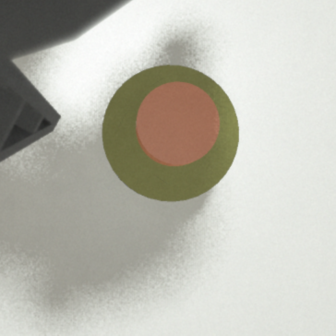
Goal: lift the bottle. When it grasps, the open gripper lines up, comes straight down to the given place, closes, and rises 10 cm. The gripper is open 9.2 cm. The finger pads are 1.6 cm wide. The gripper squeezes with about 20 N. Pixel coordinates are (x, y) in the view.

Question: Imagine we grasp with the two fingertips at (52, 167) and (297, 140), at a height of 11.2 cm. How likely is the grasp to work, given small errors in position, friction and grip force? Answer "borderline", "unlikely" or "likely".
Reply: borderline
